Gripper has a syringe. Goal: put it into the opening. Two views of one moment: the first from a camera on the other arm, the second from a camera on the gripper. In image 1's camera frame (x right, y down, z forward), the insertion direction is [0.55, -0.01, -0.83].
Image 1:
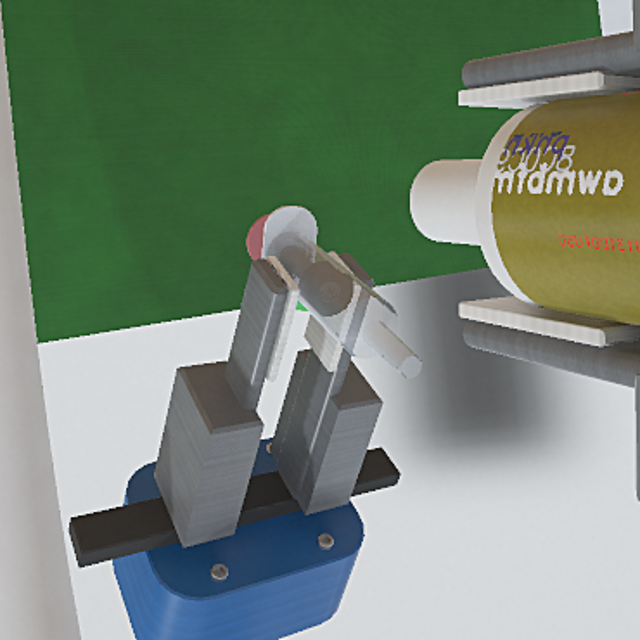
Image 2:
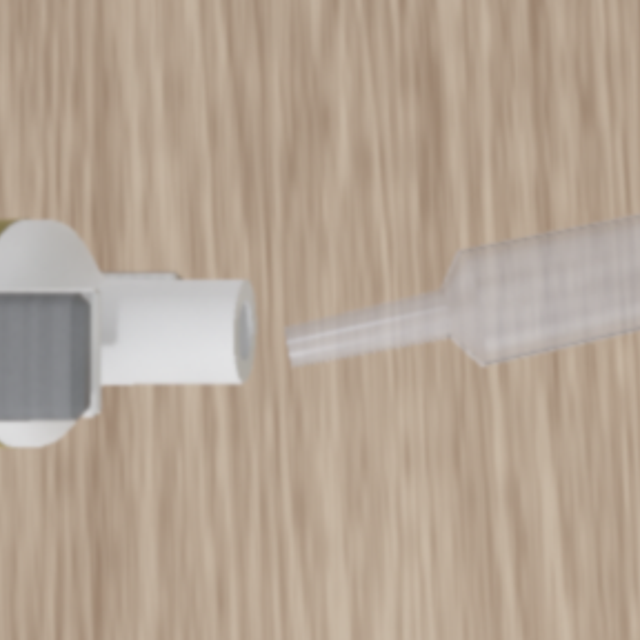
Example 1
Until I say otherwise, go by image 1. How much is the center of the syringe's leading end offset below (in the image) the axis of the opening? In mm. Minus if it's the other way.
31.9

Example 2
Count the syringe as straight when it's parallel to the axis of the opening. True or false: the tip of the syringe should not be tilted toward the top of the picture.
False

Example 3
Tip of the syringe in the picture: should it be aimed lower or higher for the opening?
higher

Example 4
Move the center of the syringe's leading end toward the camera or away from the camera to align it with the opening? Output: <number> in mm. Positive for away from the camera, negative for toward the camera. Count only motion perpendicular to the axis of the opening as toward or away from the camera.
-8.8

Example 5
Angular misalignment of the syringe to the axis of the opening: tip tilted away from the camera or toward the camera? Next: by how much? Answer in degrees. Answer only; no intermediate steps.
8.5 degrees toward

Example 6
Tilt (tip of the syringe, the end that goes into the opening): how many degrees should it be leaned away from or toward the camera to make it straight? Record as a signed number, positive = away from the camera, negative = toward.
8.5°

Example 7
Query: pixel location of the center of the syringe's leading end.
(411, 367)

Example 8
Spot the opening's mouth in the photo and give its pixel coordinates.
(442, 200)

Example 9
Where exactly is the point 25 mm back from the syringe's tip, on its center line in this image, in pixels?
(363, 322)

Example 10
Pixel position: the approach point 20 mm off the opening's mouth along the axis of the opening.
(379, 198)

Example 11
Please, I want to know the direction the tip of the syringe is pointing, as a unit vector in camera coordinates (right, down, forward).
[0.38, 0.18, -0.91]

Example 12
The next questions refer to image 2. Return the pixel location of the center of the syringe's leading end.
(288, 347)

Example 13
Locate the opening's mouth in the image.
(245, 330)

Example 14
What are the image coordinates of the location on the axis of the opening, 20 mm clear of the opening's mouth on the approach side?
(384, 330)

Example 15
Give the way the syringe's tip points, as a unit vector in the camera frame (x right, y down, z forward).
[-0.95, 0.19, -0.26]

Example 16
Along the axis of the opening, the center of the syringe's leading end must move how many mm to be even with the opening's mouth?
12.1 mm

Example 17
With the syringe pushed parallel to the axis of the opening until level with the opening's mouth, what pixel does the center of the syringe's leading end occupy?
(179, 347)

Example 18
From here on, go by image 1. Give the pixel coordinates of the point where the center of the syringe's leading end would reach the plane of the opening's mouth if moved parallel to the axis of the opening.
(450, 379)
